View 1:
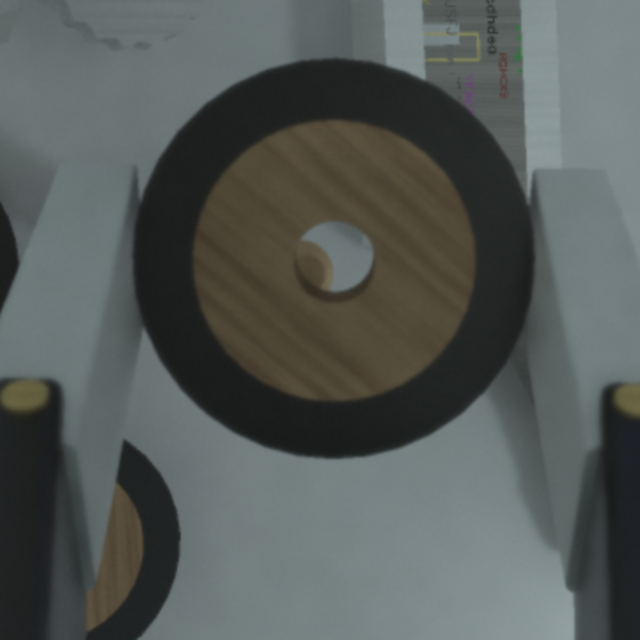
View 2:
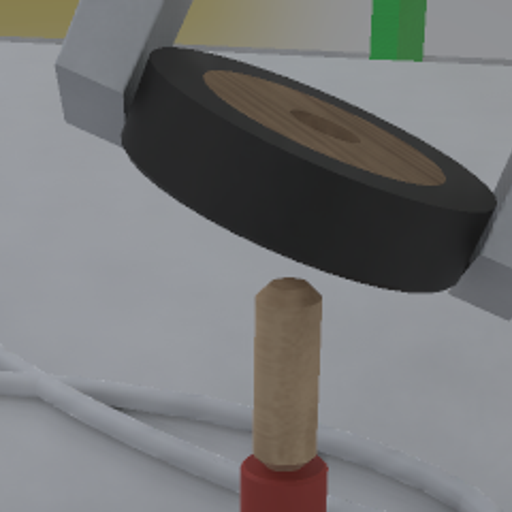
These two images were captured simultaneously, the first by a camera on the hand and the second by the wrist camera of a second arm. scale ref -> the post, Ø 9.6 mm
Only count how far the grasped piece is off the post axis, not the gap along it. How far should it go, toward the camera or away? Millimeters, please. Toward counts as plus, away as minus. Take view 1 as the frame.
-0.7 mm

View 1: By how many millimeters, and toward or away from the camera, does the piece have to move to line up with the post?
0.7 mm away from the camera.

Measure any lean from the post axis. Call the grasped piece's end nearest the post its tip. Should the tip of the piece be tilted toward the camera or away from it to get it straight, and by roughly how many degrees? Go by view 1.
Toward the camera, 21°

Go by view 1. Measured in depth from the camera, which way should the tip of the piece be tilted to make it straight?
Toward the camera

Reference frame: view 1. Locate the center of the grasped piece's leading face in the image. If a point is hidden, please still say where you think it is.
(334, 253)

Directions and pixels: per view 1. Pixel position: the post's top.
(306, 274)

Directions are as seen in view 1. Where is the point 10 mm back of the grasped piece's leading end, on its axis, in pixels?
(334, 261)

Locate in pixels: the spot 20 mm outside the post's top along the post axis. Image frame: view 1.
(362, 281)

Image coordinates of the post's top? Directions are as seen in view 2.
(289, 283)

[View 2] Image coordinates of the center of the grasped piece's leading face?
(290, 208)

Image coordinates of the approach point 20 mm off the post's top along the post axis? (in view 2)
(292, 138)

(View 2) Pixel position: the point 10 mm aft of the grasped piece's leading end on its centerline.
(320, 138)

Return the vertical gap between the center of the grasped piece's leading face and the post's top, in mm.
11.5

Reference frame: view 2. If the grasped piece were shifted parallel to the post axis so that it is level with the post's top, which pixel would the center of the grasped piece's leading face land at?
(288, 291)

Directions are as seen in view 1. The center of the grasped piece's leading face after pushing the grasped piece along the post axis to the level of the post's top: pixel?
(304, 250)

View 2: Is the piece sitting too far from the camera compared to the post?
No

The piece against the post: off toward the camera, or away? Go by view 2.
toward the camera
